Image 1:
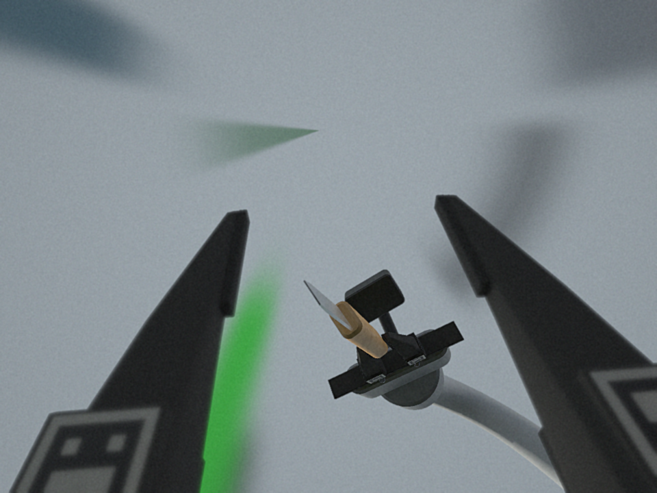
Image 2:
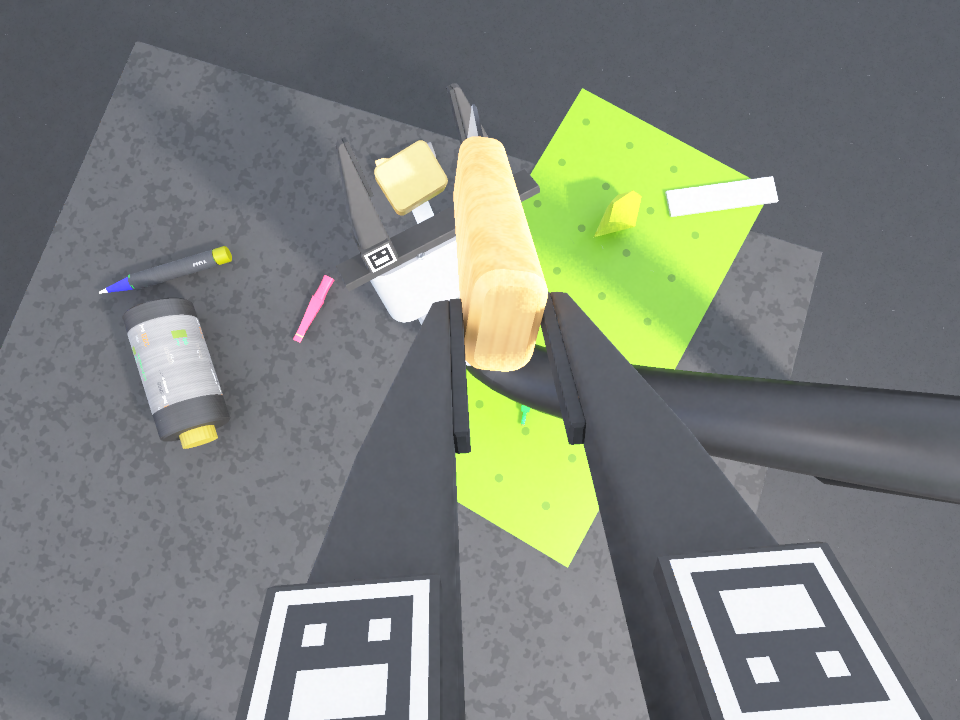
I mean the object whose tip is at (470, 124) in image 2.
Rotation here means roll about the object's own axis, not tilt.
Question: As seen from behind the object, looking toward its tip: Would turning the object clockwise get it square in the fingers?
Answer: No
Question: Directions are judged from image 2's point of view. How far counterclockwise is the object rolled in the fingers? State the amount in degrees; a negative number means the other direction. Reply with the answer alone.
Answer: -11.9
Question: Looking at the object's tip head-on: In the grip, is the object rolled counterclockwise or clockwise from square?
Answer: Counterclockwise
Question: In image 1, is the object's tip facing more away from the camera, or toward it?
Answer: Toward
